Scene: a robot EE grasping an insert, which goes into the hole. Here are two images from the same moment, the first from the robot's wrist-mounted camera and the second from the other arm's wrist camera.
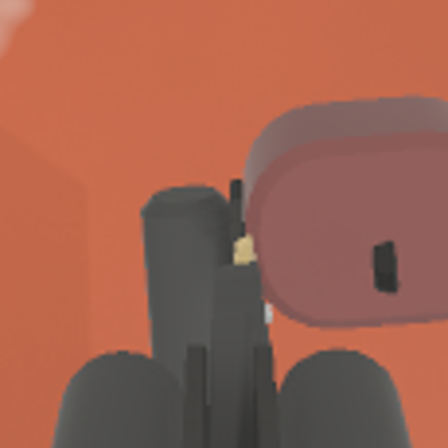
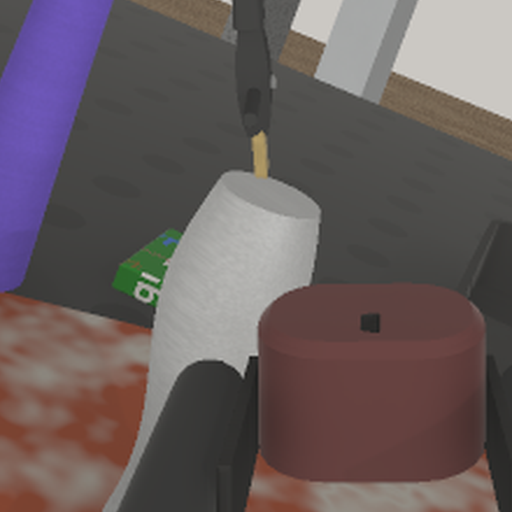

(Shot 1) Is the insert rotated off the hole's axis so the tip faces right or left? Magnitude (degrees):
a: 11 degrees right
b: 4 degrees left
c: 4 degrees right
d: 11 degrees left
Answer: c

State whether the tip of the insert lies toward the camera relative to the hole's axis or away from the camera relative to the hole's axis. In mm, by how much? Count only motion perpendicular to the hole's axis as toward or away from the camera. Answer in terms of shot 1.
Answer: Toward, 9 mm

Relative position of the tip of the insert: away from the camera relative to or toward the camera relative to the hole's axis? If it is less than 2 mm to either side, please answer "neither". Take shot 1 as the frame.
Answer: Toward

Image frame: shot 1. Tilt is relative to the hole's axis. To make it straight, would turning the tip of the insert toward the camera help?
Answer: No

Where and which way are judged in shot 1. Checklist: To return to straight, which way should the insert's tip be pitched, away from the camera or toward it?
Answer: The tip should be pitched 5° away from the camera.

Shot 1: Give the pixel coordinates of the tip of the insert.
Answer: [246, 258]

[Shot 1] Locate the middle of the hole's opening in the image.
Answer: [385, 267]

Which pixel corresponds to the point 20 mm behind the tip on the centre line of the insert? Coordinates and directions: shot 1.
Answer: [237, 364]

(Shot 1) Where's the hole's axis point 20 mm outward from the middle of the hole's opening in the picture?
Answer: [405, 344]

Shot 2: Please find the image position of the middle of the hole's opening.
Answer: [370, 322]

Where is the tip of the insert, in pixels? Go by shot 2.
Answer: [262, 172]

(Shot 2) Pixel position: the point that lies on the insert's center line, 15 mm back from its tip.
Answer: [252, 56]

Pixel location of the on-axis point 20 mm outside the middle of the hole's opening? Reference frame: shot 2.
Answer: [370, 158]

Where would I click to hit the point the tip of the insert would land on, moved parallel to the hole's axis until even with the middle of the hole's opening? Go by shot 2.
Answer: [263, 296]

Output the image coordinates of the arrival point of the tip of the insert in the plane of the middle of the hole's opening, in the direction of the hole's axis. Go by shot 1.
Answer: [244, 204]

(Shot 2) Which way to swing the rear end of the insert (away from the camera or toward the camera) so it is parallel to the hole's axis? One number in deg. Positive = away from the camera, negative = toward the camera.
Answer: 5
